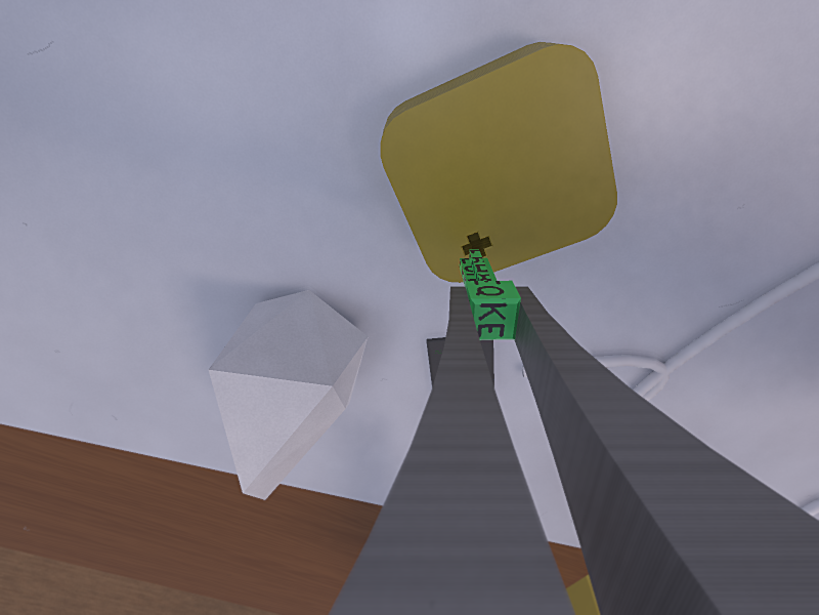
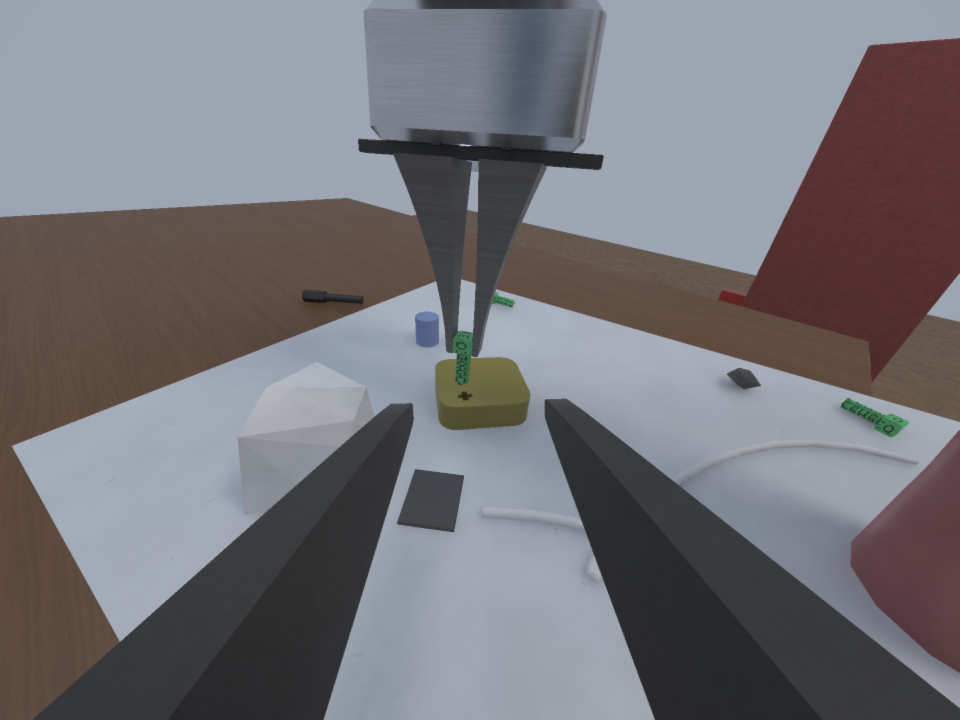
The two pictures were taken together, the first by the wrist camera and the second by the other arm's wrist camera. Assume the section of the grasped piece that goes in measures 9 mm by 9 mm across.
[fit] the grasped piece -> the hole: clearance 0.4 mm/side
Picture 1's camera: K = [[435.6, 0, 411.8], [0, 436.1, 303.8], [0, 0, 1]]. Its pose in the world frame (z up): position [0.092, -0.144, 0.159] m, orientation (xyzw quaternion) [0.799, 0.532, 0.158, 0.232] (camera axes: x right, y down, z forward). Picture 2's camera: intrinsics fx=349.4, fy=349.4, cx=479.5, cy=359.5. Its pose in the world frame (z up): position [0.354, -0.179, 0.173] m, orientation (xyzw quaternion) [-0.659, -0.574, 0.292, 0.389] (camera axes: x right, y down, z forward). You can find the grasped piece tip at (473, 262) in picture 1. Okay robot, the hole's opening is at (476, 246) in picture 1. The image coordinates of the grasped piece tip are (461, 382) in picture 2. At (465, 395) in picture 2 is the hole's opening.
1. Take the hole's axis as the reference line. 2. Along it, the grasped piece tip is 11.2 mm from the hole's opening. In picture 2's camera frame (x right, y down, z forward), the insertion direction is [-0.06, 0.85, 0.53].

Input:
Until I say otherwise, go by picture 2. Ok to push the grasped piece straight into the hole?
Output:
Not yet. Turn the grasped piece 23° anticlockwise, as seen from its tail end. Move the grasped piece 3 mm to the right. Then push it straight in.
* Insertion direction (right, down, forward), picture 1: [-0.01, -0.54, 0.84]
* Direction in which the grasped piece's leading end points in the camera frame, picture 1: [-0.03, -0.50, 0.86]
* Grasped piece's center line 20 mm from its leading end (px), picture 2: (463, 357)
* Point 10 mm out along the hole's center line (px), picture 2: (465, 384)
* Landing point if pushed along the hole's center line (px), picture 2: (461, 395)
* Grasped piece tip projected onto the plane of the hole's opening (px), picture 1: (469, 247)
